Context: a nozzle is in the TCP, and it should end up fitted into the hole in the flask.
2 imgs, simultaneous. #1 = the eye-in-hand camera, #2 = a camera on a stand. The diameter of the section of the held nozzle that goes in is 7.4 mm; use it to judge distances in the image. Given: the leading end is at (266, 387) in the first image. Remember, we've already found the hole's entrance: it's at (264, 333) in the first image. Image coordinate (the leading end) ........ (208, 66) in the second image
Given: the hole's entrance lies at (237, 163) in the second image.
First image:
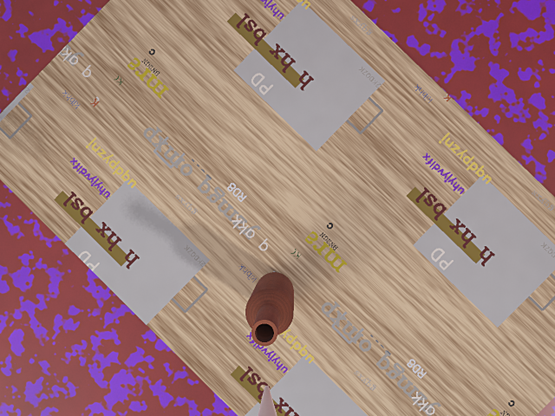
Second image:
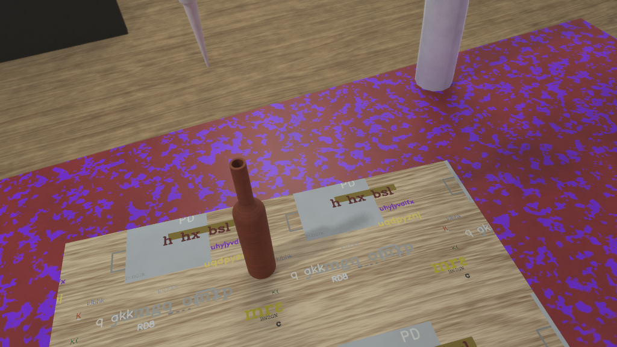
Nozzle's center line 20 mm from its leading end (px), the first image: (267, 408)
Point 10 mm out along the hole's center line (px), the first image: (263, 337)
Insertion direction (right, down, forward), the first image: [0.03, 0.01, 1.00]
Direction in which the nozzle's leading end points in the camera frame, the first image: [-0.02, 0.01, 1.00]
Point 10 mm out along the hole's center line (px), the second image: (235, 153)
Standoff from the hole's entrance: 86.0 mm
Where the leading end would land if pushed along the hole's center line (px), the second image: (233, 168)
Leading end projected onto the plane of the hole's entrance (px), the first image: (275, 332)
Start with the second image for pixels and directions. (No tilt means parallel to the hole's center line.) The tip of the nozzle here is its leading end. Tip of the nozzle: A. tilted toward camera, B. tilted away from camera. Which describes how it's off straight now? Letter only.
B
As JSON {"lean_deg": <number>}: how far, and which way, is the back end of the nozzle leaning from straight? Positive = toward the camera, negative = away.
{"lean_deg": 2}
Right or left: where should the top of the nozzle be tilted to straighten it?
right
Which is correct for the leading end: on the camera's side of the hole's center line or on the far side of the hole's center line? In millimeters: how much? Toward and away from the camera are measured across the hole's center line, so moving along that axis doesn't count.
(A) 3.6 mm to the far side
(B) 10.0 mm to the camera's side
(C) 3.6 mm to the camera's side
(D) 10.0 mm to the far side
C
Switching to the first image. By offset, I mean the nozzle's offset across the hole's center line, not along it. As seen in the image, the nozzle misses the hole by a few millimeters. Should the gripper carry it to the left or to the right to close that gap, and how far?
To the left, 5.1 mm
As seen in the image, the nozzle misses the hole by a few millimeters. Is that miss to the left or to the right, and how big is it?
To the right, 5.1 mm
